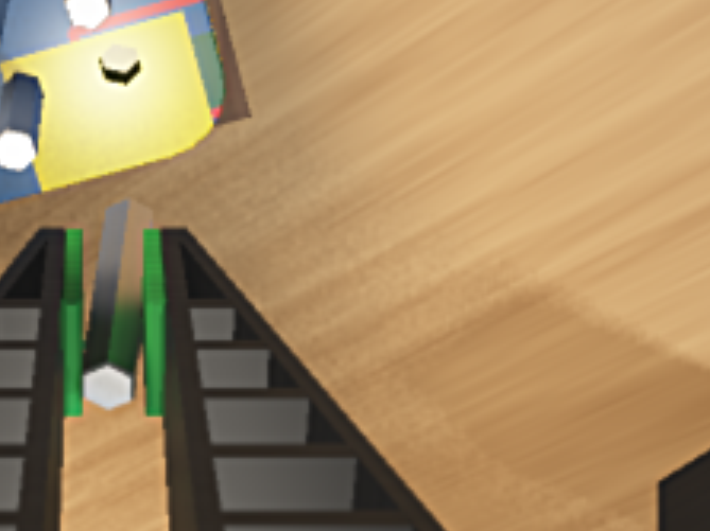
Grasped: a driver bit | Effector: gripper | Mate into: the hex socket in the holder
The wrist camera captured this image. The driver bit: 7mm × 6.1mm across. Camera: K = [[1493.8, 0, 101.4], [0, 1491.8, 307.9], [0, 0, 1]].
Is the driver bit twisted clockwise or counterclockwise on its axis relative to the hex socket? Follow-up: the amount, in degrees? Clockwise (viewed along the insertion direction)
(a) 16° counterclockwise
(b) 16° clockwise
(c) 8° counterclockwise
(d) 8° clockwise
b
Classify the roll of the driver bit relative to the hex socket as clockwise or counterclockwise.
clockwise
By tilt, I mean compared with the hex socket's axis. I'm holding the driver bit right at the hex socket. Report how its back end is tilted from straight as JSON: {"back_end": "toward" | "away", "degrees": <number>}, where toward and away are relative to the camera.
{"back_end": "away", "degrees": 8}
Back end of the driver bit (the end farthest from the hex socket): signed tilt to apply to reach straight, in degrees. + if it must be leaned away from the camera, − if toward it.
-8°
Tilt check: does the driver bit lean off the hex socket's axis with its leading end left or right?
right
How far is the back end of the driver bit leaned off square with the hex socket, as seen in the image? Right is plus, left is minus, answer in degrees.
-5°
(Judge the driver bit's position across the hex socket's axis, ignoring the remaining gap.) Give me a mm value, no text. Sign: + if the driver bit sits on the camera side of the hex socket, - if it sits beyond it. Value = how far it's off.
-1.7
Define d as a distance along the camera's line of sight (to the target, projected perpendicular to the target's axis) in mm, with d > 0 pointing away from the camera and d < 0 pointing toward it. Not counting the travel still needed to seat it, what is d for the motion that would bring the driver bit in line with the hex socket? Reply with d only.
-1.7
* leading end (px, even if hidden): (129, 219)
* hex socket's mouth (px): (120, 64)
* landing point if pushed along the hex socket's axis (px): (123, 74)
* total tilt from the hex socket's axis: 10°
